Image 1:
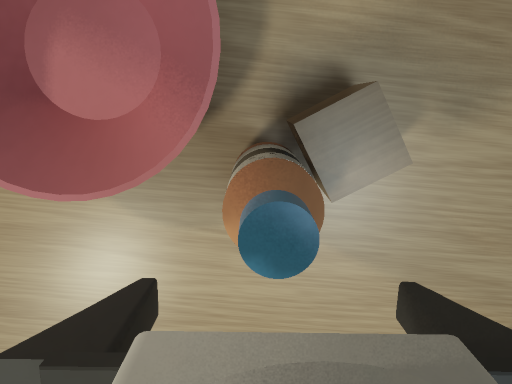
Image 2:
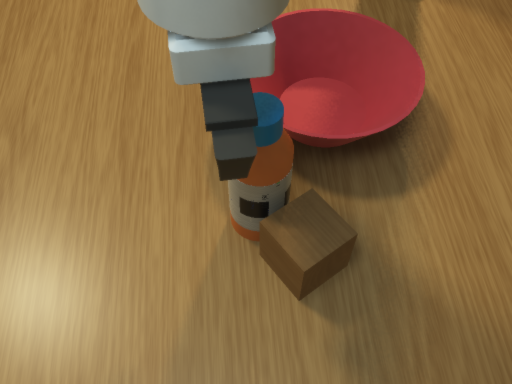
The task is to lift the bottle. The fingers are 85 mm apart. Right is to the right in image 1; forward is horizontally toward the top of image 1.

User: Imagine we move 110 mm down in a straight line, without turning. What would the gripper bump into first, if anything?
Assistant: The bottle
